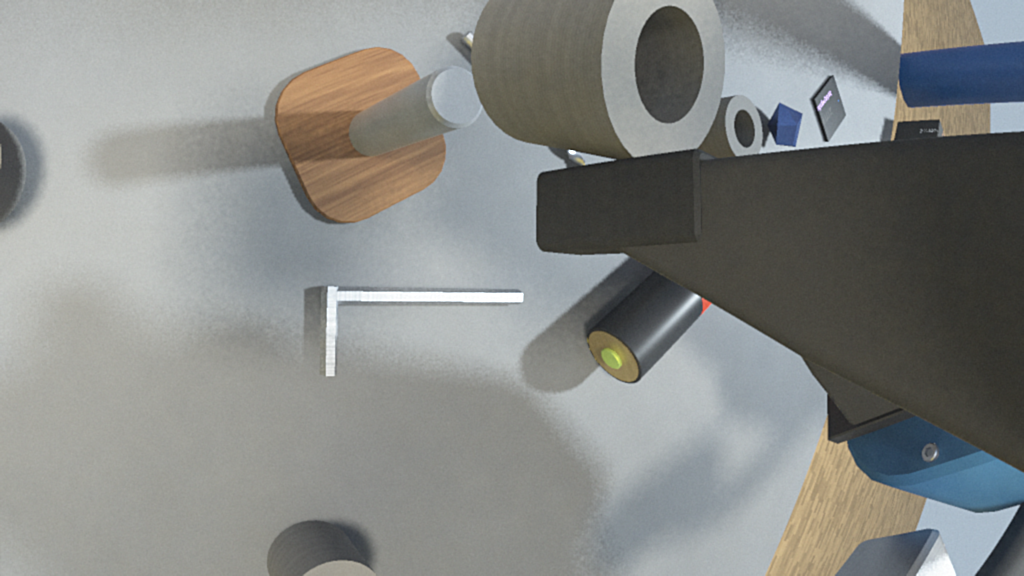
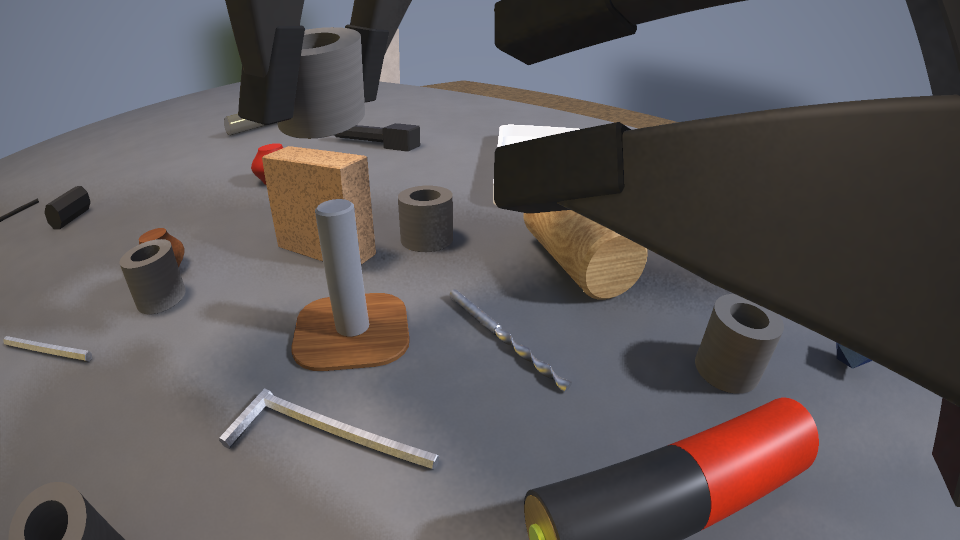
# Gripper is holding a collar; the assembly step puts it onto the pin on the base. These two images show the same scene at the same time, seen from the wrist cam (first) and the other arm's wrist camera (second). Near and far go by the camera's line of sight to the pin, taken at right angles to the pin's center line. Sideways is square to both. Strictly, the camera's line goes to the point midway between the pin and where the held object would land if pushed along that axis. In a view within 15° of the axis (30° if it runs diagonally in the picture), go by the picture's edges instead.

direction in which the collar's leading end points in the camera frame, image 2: [-0.07, 0.70, 0.72]
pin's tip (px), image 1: (457, 95)
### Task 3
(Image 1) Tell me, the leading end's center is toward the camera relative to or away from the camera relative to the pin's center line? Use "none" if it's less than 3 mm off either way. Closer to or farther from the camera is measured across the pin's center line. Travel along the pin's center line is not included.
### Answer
none
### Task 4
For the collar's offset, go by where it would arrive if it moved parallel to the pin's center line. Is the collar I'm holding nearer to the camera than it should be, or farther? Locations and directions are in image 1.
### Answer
It's nearer than it should be.
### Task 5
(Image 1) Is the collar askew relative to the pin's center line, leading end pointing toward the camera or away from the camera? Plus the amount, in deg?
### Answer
0°
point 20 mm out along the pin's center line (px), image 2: (326, 136)
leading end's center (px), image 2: (321, 117)
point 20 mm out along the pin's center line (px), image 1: (525, 69)
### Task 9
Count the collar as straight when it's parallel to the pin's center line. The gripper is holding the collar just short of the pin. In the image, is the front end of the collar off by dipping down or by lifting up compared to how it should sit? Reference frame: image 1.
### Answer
up
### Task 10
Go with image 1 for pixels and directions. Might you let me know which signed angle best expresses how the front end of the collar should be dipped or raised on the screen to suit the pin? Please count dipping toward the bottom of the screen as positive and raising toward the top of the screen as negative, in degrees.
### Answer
+15°
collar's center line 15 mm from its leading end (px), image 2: (315, 64)
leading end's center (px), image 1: (540, 58)
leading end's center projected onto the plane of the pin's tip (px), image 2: (331, 205)
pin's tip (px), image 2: (334, 205)
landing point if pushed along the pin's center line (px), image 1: (451, 94)
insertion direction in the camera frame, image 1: [-0.56, -0.08, 0.82]
